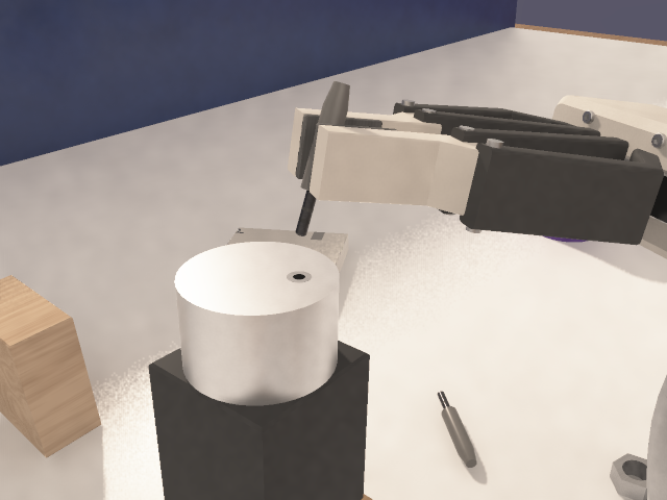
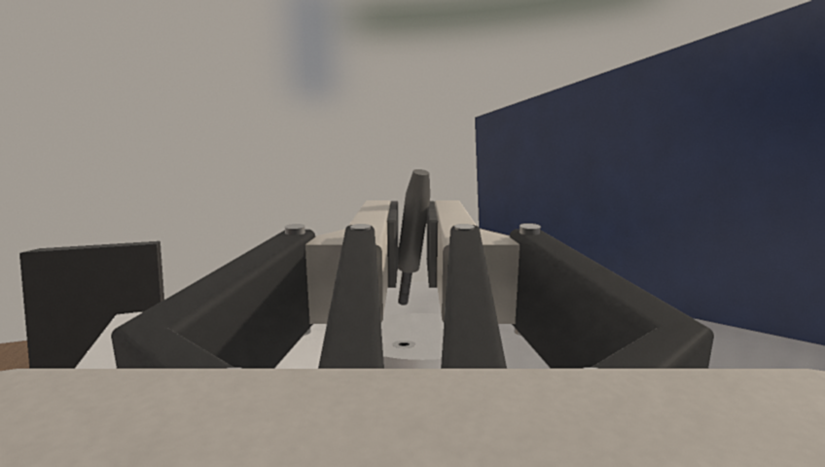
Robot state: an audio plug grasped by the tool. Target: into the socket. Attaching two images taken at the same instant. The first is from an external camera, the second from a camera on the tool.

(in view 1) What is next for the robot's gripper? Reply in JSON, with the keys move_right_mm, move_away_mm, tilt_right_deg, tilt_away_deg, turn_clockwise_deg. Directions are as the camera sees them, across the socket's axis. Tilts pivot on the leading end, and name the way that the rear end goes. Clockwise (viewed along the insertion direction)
{"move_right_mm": -0.4, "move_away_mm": 0.2, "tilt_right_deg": -15, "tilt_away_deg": -13, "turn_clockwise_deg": 0}
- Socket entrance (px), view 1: x=299, y=276
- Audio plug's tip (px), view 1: x=300, y=235
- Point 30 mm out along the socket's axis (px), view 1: x=298, y=184
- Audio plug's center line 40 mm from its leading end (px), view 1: x=336, y=103
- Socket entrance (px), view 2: x=403, y=344
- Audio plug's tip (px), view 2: x=402, y=303
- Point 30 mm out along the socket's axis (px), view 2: x=403, y=255
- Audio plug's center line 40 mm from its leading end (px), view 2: x=418, y=191
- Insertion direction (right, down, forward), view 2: [0.00, 0.99, 0.13]
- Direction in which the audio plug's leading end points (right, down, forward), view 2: [-0.12, 0.89, 0.44]
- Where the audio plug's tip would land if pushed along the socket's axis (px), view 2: x=402, y=344
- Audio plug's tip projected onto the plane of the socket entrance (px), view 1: x=300, y=277
